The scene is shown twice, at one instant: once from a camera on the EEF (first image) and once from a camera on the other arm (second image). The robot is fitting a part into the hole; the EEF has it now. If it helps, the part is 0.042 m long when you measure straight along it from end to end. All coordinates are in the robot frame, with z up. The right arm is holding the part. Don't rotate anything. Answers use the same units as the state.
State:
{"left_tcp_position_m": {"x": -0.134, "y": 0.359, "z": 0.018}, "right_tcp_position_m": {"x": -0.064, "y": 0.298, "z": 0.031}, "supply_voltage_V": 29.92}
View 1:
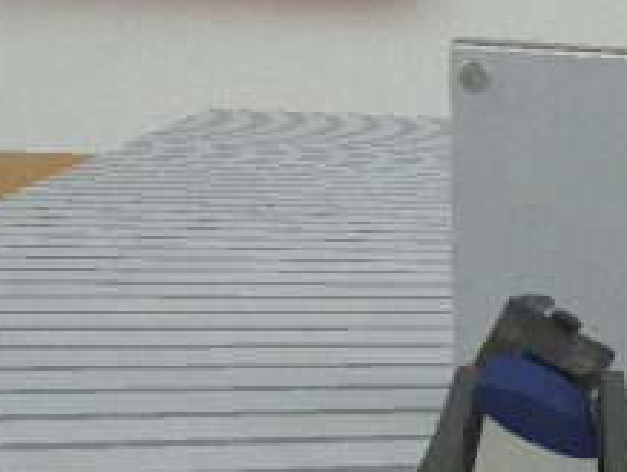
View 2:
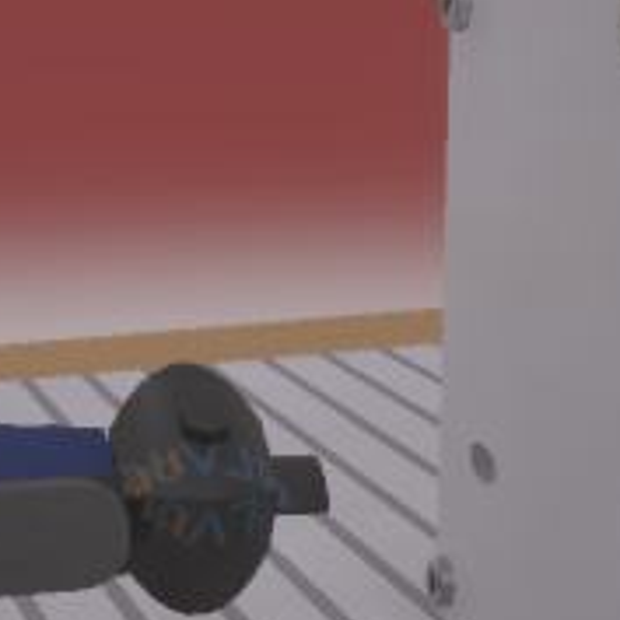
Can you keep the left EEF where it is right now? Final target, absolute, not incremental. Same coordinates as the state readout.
{"x": -0.134, "y": 0.359, "z": 0.018}
